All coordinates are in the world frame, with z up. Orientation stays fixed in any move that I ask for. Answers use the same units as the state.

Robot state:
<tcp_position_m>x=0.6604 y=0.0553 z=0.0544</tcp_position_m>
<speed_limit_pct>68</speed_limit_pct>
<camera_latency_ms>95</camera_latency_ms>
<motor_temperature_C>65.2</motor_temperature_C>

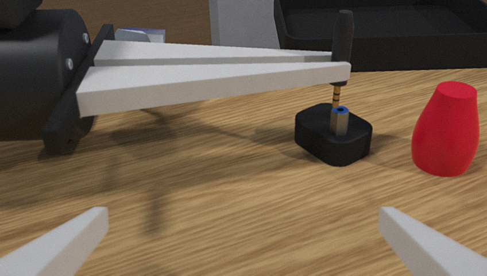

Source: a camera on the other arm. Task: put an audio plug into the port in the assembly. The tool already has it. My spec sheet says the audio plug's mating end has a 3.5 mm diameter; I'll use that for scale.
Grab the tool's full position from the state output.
x=0.6604 y=0.0553 z=0.0544

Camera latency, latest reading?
95 ms
